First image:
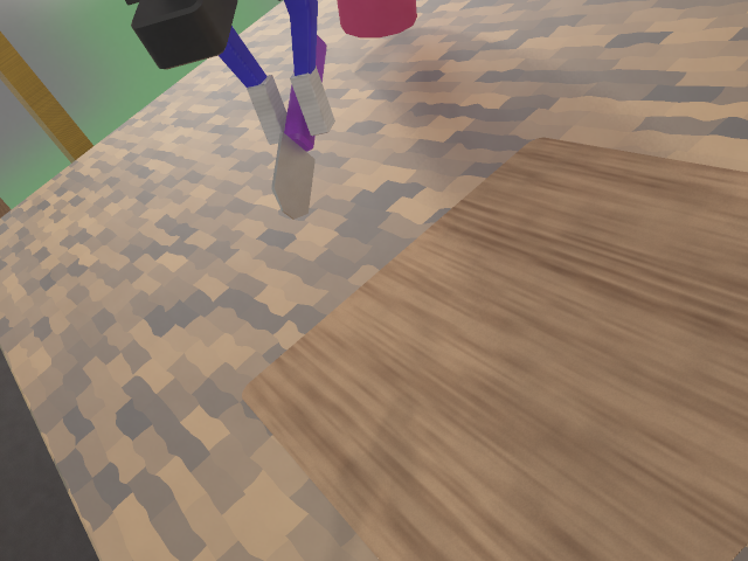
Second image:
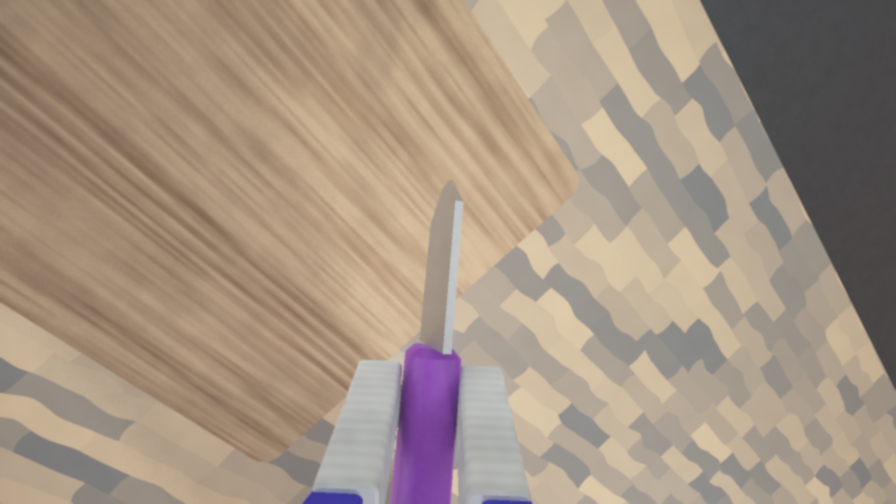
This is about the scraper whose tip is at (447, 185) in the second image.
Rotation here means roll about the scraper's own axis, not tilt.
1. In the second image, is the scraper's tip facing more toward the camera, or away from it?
away
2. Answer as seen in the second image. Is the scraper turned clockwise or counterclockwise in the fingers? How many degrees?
clockwise, 13 deg
